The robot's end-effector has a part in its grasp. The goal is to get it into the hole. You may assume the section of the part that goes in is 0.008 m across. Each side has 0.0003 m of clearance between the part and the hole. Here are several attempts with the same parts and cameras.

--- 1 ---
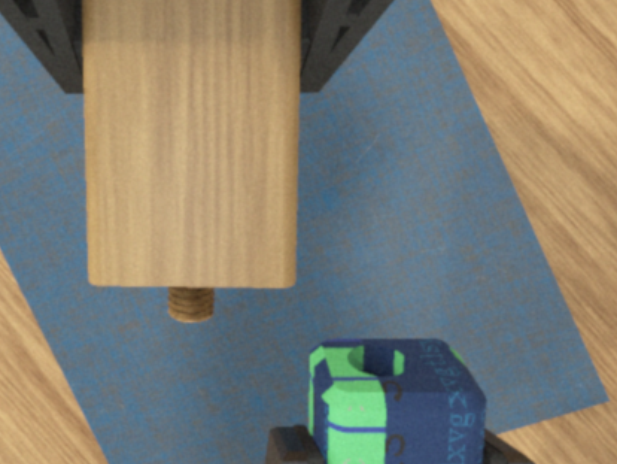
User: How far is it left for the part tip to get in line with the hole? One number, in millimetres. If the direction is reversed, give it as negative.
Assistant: -29.0
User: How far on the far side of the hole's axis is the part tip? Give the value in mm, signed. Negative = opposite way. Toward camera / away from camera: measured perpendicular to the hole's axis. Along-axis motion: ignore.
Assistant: 11.2
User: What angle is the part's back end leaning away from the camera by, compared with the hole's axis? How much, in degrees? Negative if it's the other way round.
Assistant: 3
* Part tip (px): x=191, y=312

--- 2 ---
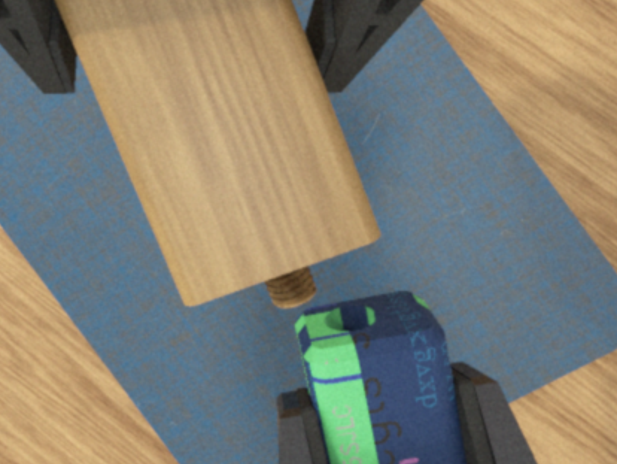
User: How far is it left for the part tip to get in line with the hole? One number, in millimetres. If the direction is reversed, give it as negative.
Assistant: -8.2
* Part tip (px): x=295, y=296

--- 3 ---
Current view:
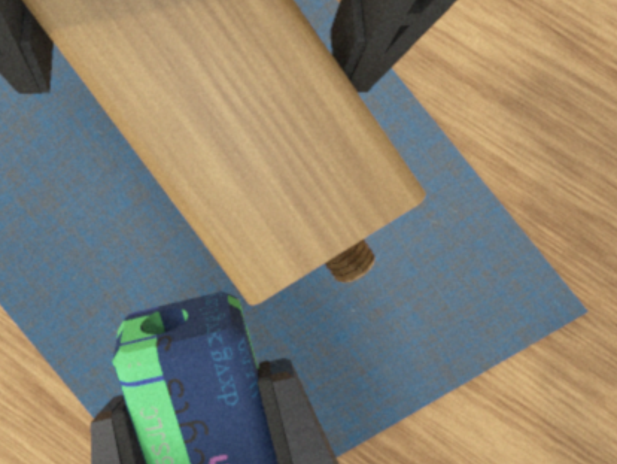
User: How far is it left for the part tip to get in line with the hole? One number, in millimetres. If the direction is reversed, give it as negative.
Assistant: 33.9
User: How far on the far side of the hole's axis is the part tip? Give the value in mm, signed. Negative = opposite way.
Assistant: -0.9
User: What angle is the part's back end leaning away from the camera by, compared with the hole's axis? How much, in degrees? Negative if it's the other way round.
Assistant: -1
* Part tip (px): x=355, y=267

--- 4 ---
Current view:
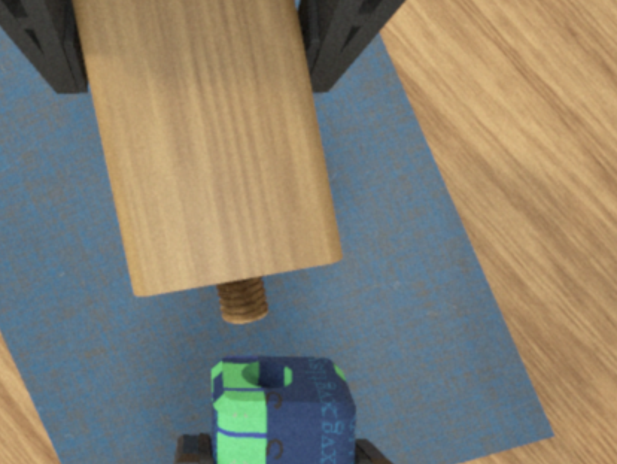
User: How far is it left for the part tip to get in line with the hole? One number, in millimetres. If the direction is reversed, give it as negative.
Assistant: -3.7
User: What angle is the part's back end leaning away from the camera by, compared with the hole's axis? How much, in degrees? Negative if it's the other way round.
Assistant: 3
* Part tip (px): x=245, y=314

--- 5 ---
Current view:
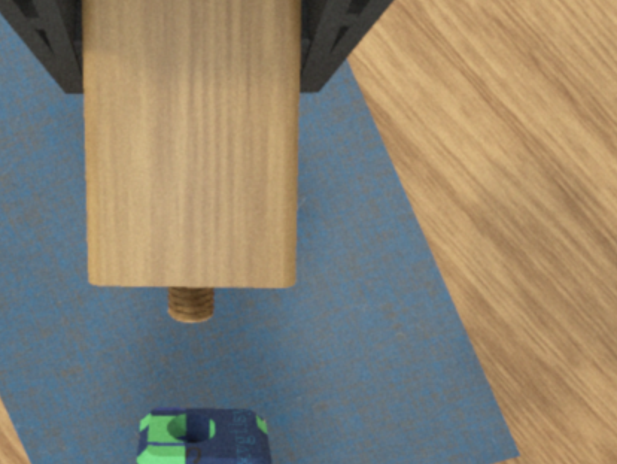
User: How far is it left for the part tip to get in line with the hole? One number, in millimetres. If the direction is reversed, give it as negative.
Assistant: 0.0
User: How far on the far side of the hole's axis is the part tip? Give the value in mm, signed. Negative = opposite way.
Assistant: 0.0
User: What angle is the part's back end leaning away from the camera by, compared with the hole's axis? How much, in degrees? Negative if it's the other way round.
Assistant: 0
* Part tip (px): x=191, y=312
